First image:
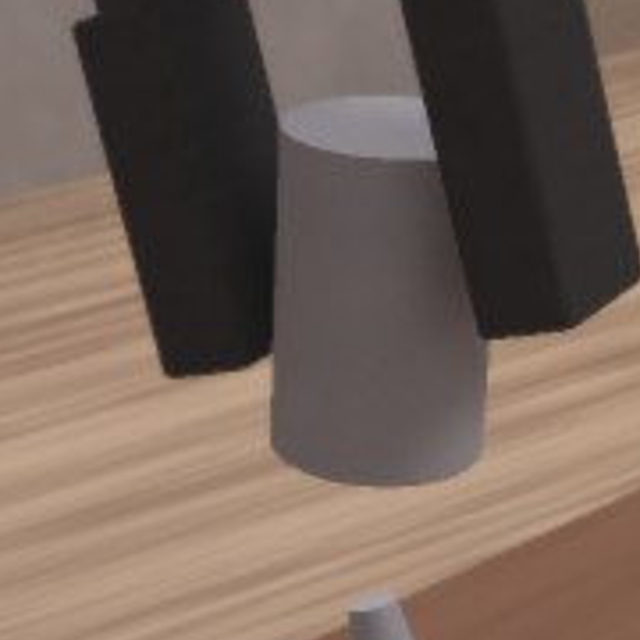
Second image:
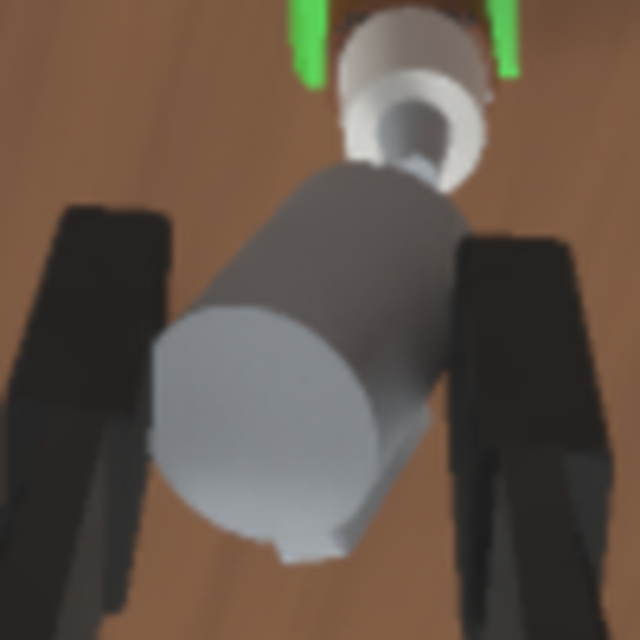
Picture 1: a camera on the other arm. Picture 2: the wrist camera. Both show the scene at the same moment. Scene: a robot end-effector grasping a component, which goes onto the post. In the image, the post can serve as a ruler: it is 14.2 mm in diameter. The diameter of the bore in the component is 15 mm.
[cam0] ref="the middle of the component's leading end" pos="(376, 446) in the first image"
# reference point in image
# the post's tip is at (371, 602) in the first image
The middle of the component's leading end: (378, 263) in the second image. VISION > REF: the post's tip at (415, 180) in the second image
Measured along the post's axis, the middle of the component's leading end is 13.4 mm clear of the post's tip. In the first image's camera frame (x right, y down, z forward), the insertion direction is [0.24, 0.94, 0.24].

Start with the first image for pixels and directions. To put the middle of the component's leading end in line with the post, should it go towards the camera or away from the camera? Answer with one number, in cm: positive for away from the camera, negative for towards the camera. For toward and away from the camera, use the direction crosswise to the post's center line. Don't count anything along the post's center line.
+0.02

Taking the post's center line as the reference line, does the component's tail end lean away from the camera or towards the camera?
towards

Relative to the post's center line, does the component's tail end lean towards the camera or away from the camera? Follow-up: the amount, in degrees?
towards, 9.8°

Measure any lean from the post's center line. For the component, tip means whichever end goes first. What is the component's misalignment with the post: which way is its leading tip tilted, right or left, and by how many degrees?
Left, 15.5 degrees

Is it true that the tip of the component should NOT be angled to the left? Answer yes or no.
yes
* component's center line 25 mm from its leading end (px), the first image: (389, 164)
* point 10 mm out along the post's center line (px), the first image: (344, 494)
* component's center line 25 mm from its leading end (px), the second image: (271, 404)
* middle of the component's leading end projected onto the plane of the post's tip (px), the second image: (378, 195)
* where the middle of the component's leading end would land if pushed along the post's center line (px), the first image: (412, 593)
